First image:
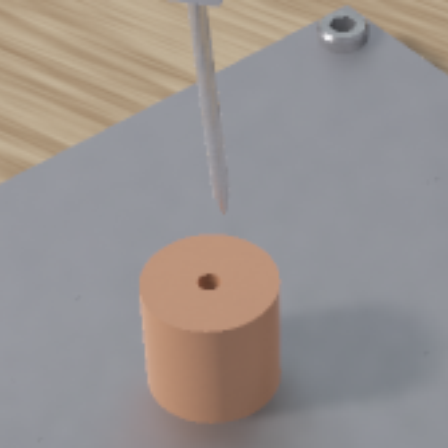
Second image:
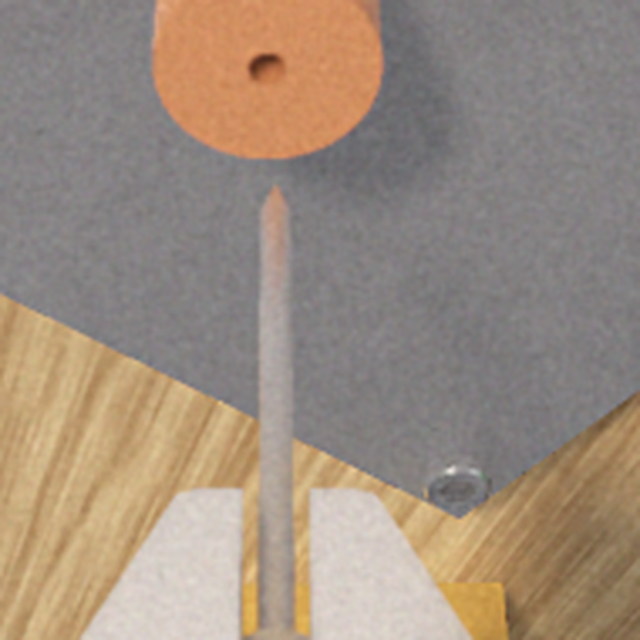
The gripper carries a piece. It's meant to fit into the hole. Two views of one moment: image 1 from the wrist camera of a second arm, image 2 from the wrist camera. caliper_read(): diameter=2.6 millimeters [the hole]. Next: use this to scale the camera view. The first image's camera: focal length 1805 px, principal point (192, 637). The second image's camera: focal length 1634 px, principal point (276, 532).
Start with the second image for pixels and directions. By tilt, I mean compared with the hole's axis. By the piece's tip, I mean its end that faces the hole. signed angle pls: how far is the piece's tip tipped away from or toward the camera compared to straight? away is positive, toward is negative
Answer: +4°
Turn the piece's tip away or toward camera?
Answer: toward
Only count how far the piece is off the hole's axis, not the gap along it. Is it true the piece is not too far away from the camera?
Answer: No
